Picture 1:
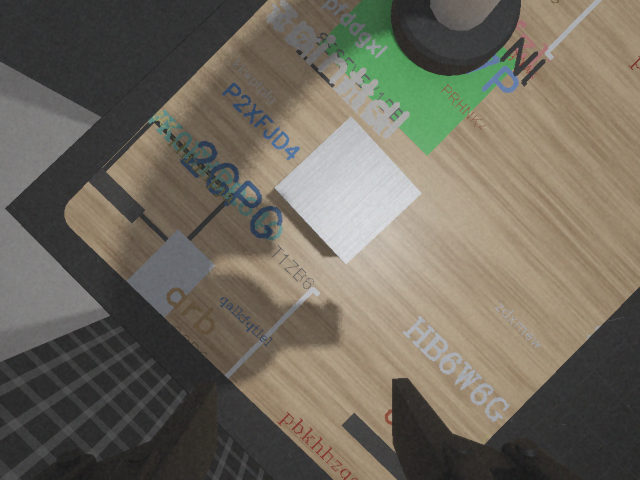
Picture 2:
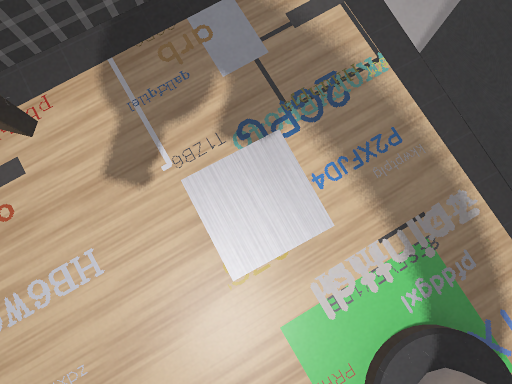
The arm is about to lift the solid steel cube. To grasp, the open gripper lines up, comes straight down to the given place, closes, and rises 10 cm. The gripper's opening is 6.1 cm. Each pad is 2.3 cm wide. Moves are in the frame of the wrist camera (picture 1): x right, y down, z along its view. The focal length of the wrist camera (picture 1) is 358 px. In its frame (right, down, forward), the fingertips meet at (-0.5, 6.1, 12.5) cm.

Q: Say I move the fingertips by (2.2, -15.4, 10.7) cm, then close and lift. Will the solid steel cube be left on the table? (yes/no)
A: yes
